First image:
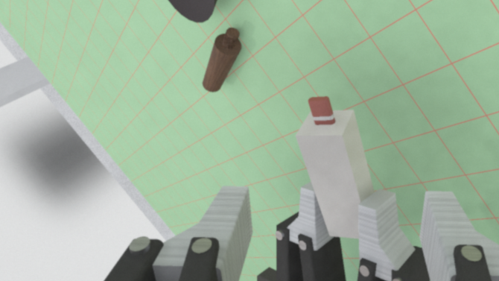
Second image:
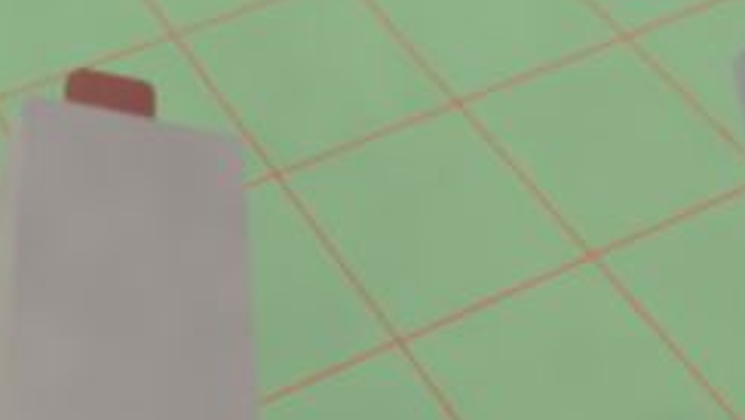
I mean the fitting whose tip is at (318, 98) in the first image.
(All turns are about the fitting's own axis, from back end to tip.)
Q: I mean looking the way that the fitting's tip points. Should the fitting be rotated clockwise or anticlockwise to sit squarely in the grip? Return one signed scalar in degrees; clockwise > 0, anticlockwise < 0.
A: -15
